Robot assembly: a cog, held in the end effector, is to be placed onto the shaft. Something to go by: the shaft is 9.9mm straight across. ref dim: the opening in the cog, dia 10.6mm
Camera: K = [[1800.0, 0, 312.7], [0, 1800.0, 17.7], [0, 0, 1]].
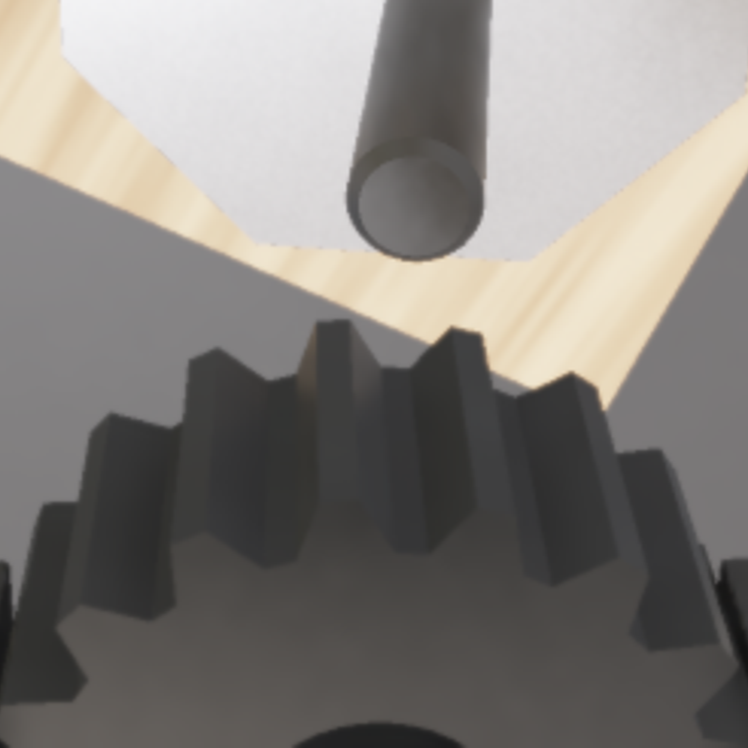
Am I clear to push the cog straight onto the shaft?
No. Swing the cog's back end 7 degrees left, pivoting on its leading end. Shift the cog 2.3 mm to the far side. Then guide it straight on.
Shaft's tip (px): (414, 207)
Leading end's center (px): (365, 612)
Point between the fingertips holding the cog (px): (364, 613)
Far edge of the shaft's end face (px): (408, 255)
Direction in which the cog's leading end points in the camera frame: [-0.01, -0.38, 0.92]
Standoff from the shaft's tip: 46.4 mm
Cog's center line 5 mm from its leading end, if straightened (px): (356, 687)
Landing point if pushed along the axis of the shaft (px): (417, 177)
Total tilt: 7 degrees
